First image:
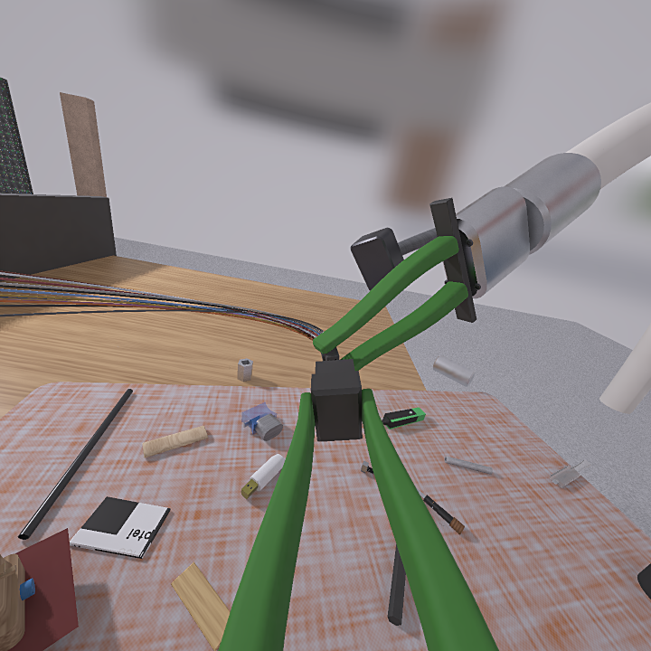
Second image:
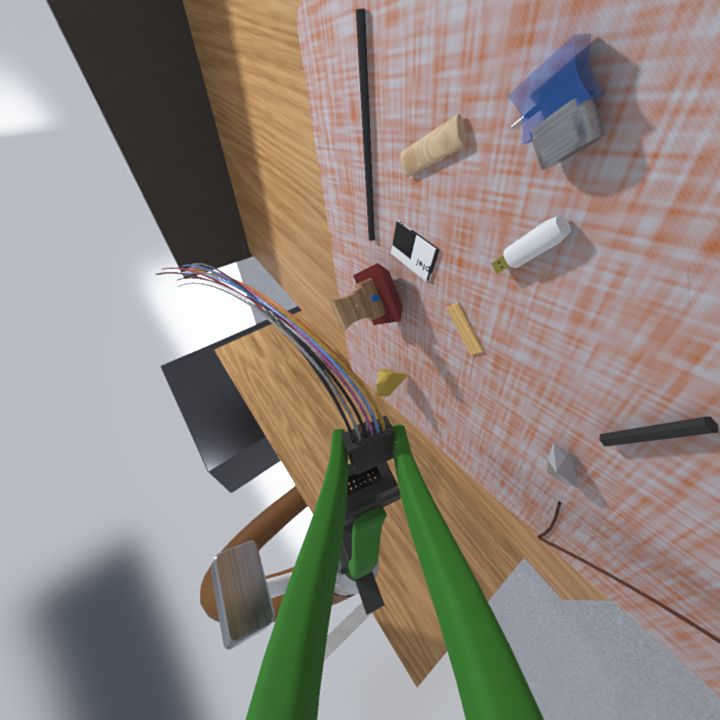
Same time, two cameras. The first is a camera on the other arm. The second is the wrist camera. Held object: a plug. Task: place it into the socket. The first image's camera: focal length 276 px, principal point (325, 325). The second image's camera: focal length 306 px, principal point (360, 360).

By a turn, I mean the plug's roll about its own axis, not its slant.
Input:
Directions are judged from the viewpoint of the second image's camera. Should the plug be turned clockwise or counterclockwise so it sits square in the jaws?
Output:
clockwise

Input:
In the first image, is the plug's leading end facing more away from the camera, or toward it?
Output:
toward

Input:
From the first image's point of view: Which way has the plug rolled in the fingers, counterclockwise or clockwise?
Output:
clockwise
